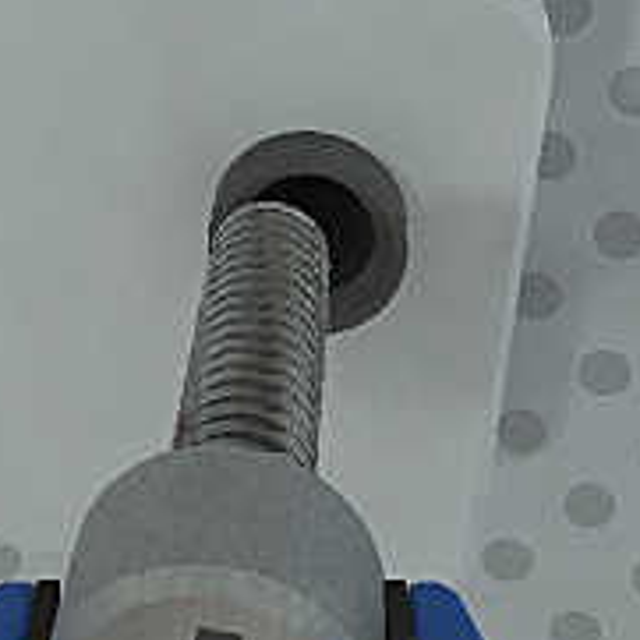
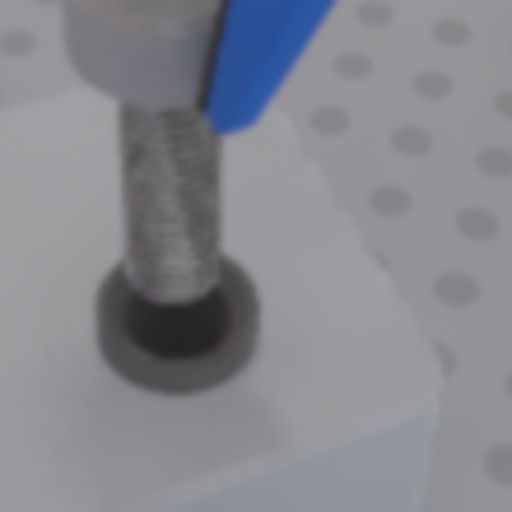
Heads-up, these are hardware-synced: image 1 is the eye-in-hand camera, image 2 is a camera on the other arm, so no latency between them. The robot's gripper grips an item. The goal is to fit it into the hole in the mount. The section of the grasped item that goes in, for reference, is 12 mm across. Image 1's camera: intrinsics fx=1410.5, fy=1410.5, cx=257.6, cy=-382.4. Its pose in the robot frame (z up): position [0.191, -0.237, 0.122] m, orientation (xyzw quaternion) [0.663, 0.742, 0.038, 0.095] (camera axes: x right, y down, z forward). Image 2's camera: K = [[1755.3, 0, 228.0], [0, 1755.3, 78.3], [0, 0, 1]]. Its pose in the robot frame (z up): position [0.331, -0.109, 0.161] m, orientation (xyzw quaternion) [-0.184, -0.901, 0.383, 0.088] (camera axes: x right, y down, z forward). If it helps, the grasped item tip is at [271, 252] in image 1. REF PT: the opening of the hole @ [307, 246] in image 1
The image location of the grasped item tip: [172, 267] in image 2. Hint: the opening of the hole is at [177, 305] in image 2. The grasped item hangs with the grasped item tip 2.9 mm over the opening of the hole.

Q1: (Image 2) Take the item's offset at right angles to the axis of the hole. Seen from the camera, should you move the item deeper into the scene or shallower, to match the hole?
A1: Shallower
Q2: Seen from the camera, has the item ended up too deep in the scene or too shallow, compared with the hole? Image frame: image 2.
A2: Too deep
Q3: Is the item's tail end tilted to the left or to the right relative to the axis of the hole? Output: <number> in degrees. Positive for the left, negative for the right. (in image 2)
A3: 0.0
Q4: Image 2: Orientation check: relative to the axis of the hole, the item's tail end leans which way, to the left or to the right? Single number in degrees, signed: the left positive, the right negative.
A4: 0.0
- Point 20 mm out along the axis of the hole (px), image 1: [294, 388]
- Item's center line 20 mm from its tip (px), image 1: [251, 398]
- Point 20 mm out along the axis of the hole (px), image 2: [176, 194]
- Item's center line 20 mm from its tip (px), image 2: [171, 154]
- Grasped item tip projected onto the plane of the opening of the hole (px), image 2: [172, 283]
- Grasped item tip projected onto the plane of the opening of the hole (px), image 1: [273, 234]
